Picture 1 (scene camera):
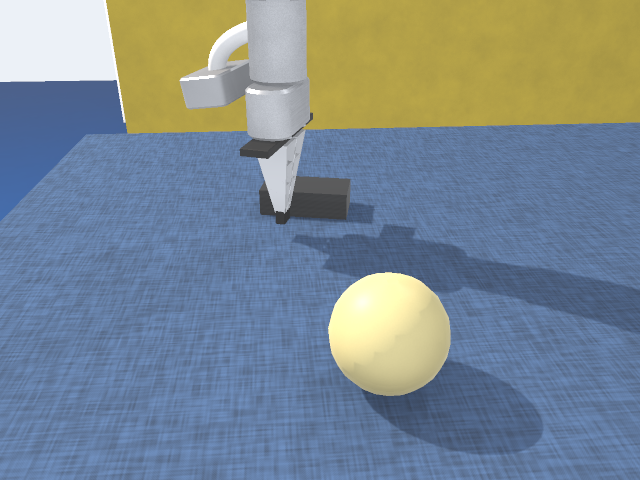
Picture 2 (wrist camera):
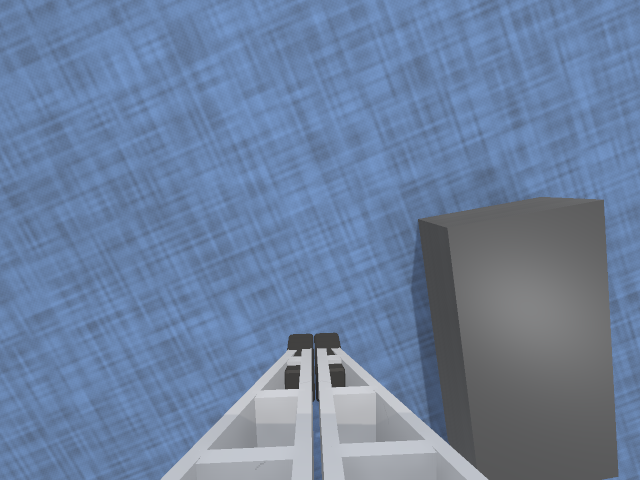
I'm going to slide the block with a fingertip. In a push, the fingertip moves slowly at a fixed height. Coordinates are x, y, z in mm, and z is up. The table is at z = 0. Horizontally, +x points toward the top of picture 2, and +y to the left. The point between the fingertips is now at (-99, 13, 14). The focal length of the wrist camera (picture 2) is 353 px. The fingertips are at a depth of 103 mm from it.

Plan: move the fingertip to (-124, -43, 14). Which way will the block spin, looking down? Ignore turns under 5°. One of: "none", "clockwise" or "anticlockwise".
anticlockwise

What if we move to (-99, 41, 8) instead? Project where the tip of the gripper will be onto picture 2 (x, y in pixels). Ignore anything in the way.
(224, 338)

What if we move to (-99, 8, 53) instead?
(345, 440)

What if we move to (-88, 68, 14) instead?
(119, 313)
